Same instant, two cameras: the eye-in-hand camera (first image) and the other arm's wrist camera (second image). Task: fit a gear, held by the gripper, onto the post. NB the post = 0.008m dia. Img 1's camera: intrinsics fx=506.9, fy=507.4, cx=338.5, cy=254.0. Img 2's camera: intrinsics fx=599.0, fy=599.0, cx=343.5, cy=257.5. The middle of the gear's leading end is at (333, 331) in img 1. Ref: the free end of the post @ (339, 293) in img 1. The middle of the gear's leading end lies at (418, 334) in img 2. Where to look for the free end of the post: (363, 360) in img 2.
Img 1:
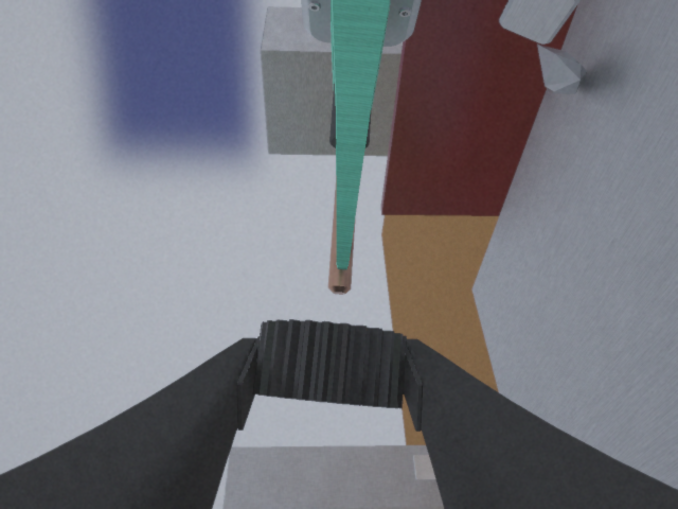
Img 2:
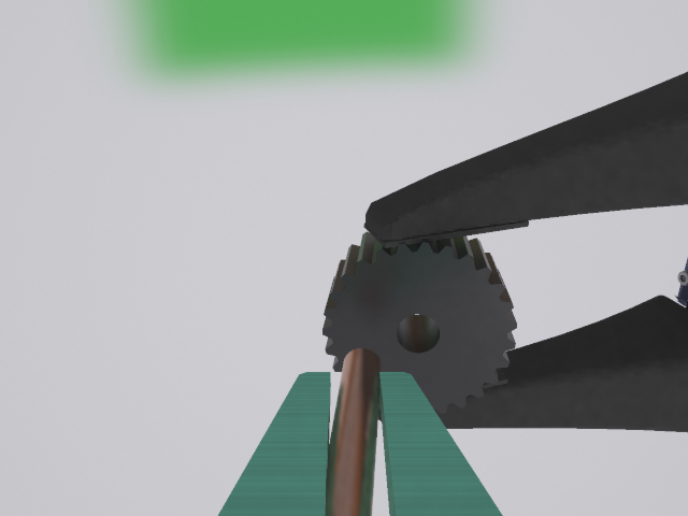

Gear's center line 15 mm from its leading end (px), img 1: (329, 381)
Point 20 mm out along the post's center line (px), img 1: (335, 353)
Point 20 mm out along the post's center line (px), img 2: (368, 317)
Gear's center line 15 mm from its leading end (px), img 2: (416, 306)
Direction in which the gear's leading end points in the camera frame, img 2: [-0.09, 0.34, -0.94]
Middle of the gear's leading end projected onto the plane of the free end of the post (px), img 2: (419, 366)
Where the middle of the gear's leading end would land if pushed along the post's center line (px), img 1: (337, 286)

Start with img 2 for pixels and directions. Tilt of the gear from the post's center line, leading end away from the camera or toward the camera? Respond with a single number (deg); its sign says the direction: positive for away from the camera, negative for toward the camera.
-1.5

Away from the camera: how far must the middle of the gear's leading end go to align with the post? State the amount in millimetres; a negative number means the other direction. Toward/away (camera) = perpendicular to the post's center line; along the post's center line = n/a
-0.8

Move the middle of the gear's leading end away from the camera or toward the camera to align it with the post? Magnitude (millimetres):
0.8 mm toward
